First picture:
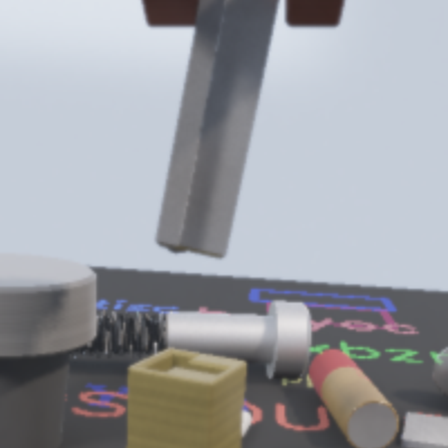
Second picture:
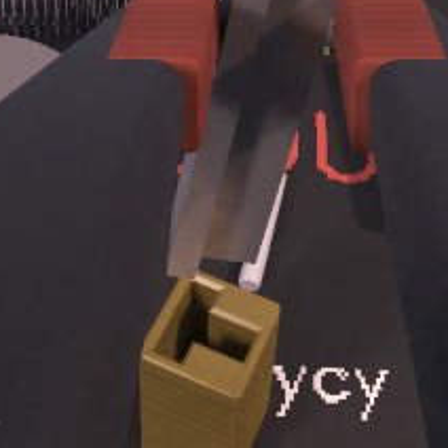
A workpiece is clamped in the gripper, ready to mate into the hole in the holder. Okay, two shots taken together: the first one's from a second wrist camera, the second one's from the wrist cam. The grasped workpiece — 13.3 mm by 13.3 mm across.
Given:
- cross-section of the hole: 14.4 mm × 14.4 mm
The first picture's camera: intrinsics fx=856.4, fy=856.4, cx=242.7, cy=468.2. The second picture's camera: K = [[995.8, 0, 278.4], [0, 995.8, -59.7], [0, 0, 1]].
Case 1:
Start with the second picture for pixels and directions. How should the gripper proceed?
Swing the workpiece's rear end 8.8° to the left and 6.2° nearer to the camera, pivoting on its tip. Twist it 22.8° clockwise, as seen from its rear end. Shift the workpiece 0.5 mm to the right. Then slide it straight in.
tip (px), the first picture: (191, 252)
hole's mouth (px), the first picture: (189, 364)
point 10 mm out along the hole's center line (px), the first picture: (191, 314)
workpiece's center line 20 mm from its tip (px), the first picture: (212, 142)
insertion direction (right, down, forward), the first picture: [-0.07, 0.92, 0.38]
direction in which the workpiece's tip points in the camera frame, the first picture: [-0.22, 0.94, 0.27]
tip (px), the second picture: (211, 250)
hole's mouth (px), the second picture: (211, 328)
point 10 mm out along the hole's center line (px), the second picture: (213, 294)
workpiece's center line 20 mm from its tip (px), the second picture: (237, 155)
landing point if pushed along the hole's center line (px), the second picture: (208, 328)
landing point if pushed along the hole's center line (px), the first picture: (186, 364)
